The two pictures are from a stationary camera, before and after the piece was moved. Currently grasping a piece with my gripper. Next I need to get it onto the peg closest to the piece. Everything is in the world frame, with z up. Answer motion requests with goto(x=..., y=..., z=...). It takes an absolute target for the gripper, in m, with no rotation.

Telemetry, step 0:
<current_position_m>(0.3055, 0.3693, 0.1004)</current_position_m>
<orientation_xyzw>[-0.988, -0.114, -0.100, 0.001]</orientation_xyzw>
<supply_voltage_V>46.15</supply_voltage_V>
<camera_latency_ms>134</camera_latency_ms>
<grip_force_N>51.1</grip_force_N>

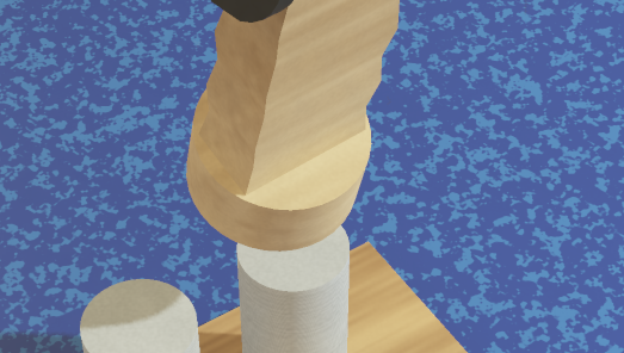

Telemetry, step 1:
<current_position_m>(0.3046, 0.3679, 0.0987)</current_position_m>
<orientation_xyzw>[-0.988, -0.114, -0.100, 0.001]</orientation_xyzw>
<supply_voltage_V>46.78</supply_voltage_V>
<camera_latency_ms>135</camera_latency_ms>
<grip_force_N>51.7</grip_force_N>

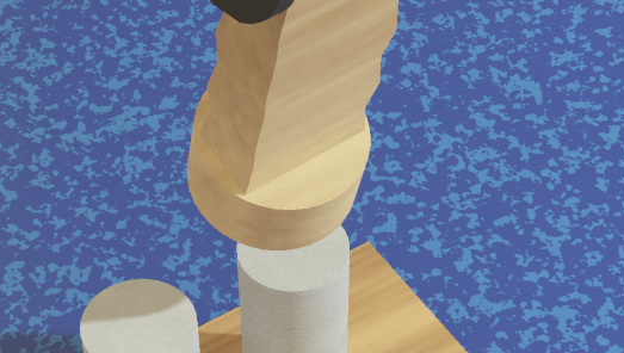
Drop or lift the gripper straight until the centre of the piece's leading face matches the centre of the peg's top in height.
goto(x=0.3046, y=0.3679, z=0.0760)
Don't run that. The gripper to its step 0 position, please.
goto(x=0.3055, y=0.3693, z=0.1004)
